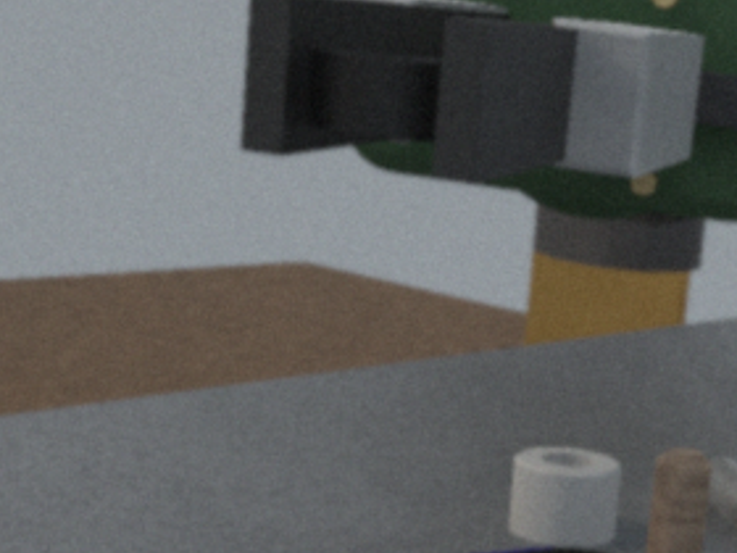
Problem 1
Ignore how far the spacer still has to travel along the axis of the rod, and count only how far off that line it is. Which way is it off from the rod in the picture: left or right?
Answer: Left
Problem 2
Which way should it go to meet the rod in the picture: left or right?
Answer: Right
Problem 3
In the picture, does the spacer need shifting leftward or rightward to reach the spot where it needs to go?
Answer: It needs shifting rightward.
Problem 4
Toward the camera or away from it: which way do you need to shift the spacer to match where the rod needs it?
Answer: Toward
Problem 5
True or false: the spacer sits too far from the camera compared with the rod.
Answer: True
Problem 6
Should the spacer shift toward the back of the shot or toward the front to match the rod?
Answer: Toward the front
